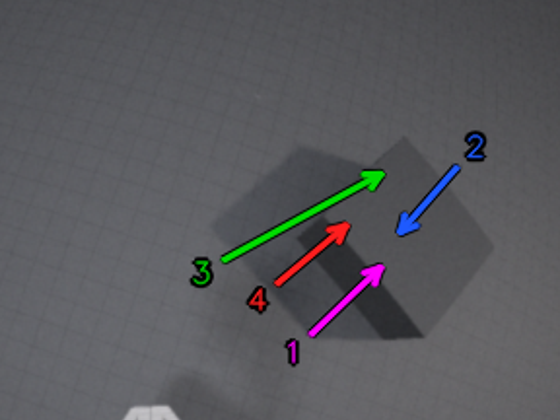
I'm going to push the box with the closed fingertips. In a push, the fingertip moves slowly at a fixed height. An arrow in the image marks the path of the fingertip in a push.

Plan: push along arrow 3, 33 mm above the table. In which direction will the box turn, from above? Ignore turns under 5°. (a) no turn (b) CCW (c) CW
c
